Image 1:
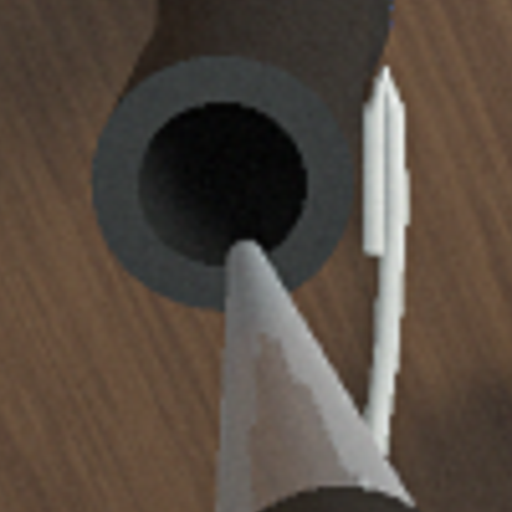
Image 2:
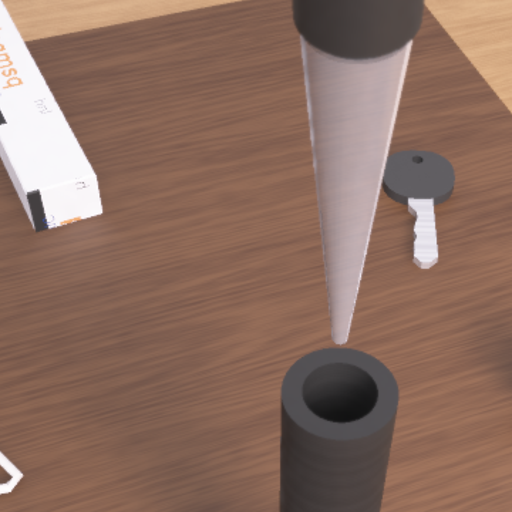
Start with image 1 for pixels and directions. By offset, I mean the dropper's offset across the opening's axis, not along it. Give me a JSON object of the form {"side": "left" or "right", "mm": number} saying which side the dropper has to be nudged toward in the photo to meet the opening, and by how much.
{"side": "left", "mm": 2.5}
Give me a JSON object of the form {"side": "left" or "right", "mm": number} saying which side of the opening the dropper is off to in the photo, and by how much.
{"side": "right", "mm": 2.5}
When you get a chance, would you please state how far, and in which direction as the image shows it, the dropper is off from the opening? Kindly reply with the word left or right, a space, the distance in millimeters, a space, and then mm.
right 2.5 mm
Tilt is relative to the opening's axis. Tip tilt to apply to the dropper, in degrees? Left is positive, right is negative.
-8°
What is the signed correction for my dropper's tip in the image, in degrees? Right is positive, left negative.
8°
